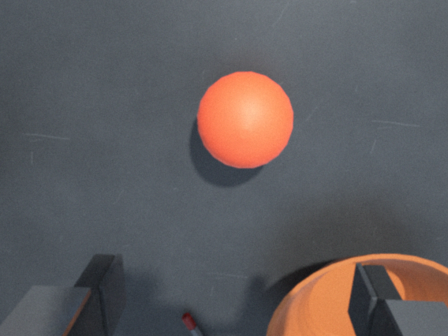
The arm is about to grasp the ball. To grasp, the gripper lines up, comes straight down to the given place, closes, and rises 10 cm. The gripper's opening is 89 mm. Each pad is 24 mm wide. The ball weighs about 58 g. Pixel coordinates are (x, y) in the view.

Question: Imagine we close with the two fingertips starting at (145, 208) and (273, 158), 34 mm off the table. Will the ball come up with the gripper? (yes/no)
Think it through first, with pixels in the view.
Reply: Way in: a finger hits the ball at (269, 150).
Answer: no
